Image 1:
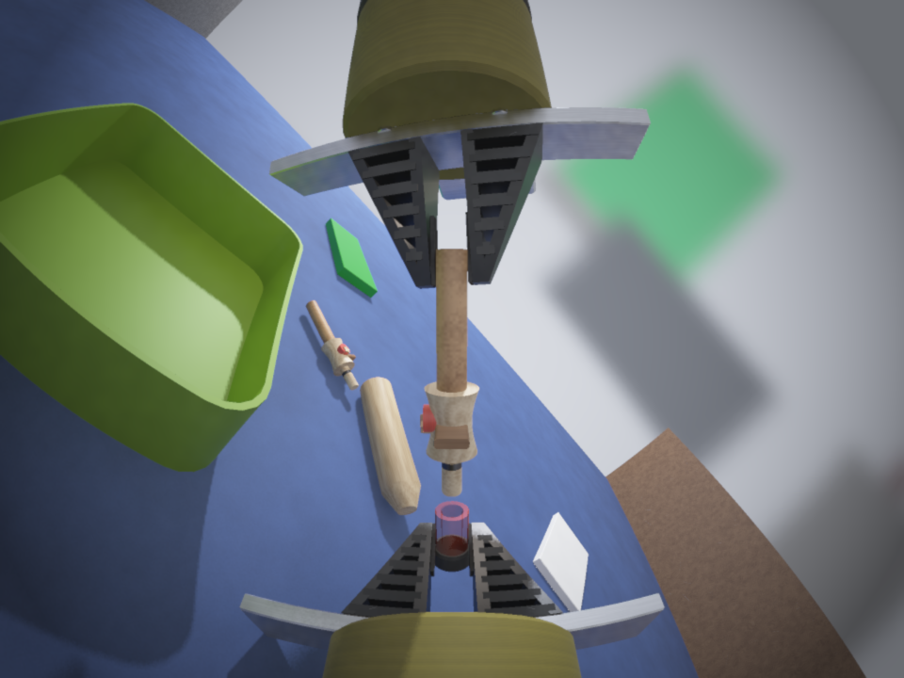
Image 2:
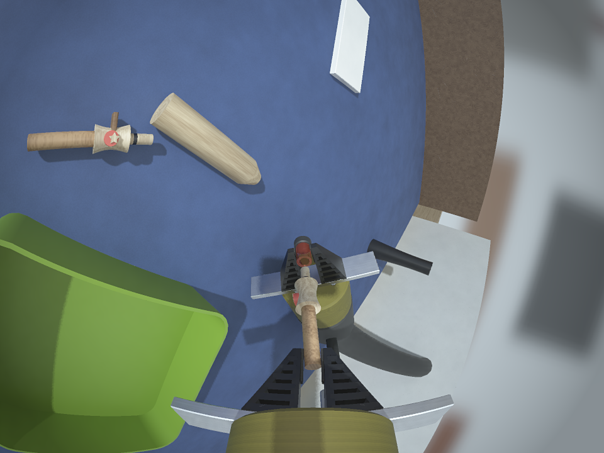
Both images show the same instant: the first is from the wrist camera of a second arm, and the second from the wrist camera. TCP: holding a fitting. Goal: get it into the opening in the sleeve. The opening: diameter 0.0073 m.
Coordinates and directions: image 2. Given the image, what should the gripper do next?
It's lined up and straight, so push it straight in.
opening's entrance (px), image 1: (452, 510)
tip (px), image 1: (451, 491)
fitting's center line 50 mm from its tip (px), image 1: (451, 338)
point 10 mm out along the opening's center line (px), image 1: (452, 486)
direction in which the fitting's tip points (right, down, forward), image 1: [0.00, 0.99, 0.17]
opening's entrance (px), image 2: (304, 261)
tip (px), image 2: (304, 269)
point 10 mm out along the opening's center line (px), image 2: (305, 271)
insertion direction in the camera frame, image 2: [-0.05, -0.55, 0.83]
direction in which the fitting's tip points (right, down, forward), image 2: [-0.05, -0.55, 0.83]
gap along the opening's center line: 8 mm
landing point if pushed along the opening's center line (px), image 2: (304, 262)
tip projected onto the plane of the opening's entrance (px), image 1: (451, 511)
